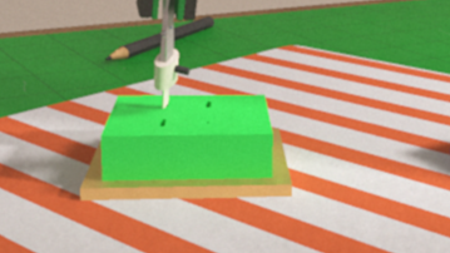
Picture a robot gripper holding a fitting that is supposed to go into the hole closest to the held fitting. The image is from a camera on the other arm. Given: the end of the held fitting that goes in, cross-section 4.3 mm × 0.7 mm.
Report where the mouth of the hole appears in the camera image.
(166, 104)
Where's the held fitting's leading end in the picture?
(165, 105)
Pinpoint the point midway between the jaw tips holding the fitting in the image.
(165, 14)
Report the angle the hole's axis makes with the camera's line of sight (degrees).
73
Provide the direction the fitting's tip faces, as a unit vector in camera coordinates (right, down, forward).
[-0.12, 0.84, 0.52]
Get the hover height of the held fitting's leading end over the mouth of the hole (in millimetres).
0.8
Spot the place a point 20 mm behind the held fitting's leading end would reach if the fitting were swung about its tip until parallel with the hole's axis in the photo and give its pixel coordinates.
(164, 51)
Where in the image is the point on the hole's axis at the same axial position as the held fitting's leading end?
(166, 102)
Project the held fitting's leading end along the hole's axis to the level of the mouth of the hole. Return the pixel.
(165, 107)
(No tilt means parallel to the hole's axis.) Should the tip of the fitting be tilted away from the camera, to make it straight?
No
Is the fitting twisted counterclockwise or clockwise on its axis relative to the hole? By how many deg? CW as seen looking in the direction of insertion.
Hard to tell from this view: somewhere between 51° clockwise and 3° clockwise. I'd look again from closer, or from another side.
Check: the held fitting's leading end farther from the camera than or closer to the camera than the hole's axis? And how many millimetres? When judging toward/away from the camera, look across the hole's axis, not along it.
4.0 mm closer
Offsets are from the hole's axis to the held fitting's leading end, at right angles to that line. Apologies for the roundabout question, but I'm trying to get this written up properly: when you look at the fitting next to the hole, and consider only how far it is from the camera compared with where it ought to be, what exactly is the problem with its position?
It's too close to the camera
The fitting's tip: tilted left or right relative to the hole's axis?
Left
